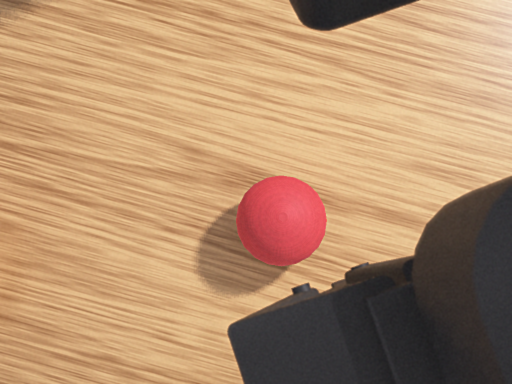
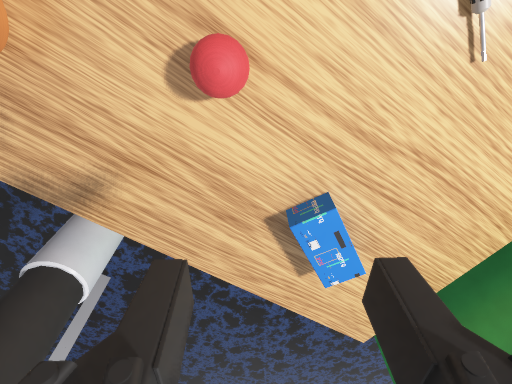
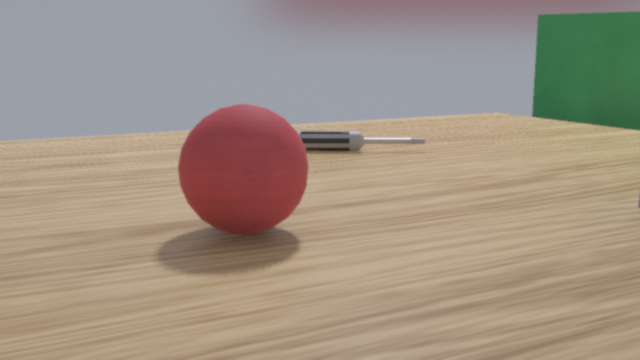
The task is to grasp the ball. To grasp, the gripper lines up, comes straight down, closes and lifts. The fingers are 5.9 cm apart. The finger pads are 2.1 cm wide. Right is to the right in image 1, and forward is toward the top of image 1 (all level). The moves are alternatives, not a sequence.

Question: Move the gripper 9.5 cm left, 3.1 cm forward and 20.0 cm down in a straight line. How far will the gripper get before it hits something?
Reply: About 19.5 cm

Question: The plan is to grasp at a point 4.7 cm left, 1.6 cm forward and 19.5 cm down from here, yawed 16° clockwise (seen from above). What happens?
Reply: It's held firmly, and lifts cleanly.

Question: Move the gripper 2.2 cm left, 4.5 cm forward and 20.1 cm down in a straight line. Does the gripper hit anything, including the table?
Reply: Yes.
